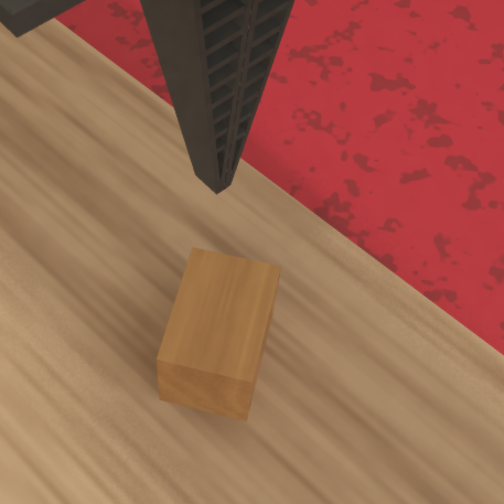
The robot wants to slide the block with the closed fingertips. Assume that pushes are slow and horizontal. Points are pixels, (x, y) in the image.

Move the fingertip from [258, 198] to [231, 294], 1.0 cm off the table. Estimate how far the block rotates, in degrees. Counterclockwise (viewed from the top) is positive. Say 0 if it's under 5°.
0
